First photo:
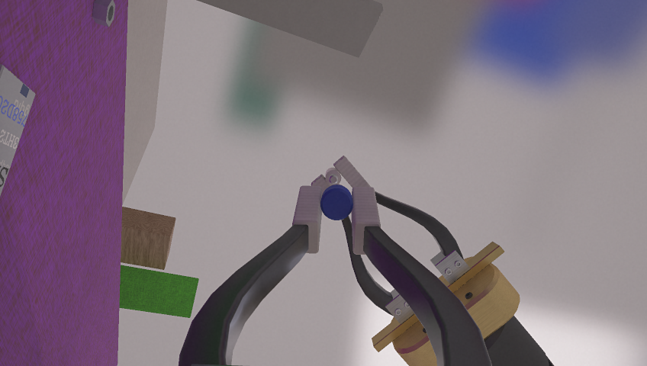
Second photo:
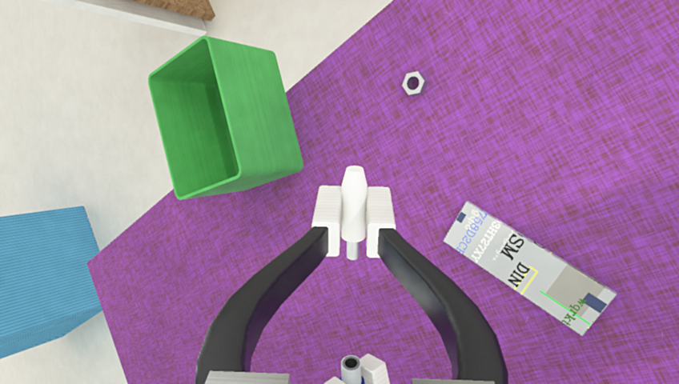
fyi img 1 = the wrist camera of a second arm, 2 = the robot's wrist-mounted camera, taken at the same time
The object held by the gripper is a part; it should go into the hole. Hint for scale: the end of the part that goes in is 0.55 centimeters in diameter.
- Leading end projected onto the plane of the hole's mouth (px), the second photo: [355, 362]
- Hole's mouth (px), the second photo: [351, 363]
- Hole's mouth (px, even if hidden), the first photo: [336, 194]
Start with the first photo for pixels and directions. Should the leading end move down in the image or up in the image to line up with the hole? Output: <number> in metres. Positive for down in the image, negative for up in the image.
-0.001
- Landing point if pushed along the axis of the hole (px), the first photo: [332, 196]
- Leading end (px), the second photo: [352, 257]
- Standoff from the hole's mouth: 0.061 m
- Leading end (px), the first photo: [333, 179]
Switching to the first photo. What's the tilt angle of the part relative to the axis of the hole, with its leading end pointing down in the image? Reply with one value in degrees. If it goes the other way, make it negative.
-1
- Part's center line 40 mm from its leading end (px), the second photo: [354, 171]
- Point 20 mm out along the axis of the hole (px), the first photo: [337, 188]
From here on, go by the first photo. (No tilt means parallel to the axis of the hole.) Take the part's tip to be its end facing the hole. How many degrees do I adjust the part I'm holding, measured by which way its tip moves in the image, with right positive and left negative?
-2°
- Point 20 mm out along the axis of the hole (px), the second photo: [350, 332]
